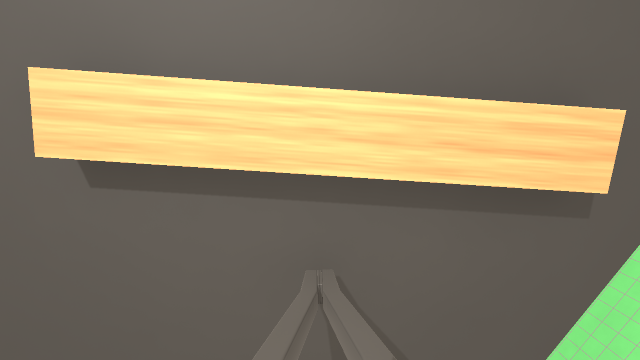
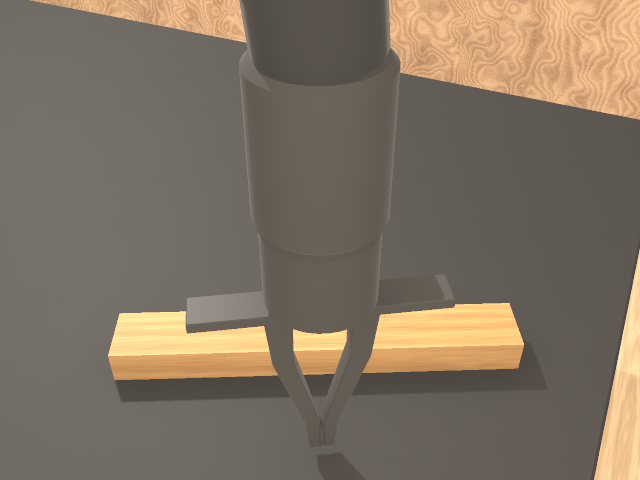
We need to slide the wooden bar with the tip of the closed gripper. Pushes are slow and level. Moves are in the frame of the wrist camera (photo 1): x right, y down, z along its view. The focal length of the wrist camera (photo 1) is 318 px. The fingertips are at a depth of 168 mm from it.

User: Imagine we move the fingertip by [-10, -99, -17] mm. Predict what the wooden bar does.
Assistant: It slides, and turns clockwise by about 20° (seen from above).
